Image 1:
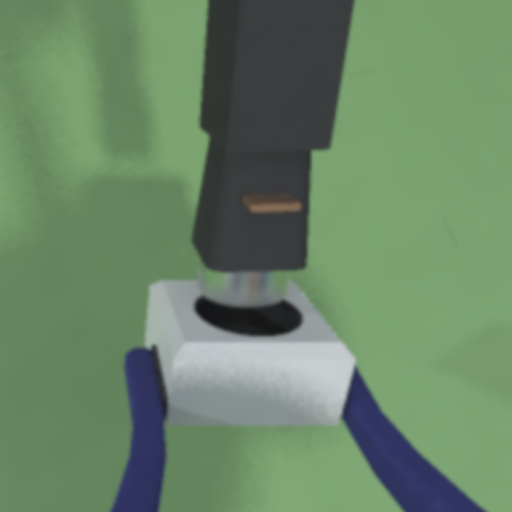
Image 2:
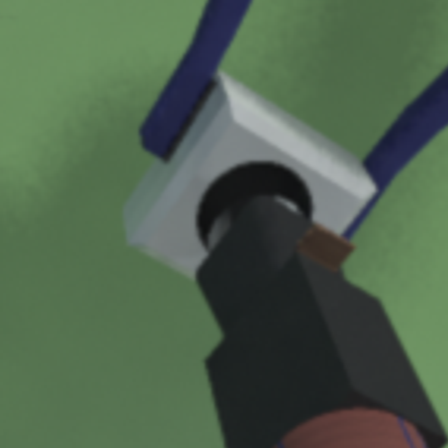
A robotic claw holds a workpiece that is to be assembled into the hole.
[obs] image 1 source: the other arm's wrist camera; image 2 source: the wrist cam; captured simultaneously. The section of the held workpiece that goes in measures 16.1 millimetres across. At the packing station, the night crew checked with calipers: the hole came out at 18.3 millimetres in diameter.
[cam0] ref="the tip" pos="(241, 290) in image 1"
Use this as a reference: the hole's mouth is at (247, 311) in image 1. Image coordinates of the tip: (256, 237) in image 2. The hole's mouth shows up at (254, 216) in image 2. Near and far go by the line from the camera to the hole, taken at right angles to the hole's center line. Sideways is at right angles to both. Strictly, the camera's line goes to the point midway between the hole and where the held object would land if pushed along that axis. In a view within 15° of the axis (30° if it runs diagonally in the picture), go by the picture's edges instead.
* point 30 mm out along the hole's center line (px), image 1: (274, 148)
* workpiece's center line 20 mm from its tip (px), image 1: (253, 183)
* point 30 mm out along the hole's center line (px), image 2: (288, 307)
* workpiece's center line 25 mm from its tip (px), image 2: (286, 319)
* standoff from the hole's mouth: 3.5 mm
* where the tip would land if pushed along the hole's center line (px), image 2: (253, 228)
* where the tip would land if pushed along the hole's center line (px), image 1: (238, 306)

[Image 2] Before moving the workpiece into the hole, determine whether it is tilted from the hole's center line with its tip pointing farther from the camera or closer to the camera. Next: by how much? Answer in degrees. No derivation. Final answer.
2 degrees closer

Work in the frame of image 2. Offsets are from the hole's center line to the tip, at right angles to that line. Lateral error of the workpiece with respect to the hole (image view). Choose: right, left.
Left

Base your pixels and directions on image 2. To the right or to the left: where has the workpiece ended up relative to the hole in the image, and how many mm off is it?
To the left, 0.8 mm

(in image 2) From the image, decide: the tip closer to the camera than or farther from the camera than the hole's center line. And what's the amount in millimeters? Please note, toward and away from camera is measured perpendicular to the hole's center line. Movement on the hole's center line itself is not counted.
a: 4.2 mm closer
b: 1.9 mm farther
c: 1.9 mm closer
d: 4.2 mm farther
b

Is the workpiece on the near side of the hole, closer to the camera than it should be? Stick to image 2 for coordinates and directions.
No

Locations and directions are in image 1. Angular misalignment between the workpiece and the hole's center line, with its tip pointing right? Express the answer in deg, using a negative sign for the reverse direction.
2

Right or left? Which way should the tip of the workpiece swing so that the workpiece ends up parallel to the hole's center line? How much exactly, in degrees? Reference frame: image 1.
2 degrees left
